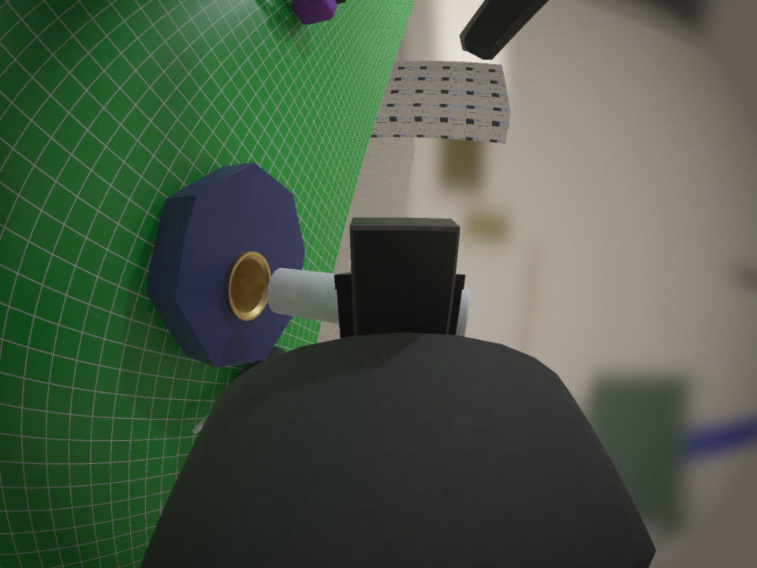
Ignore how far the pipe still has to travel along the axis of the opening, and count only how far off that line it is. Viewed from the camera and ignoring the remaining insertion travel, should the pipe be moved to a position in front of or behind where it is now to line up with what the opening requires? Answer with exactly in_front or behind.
in_front
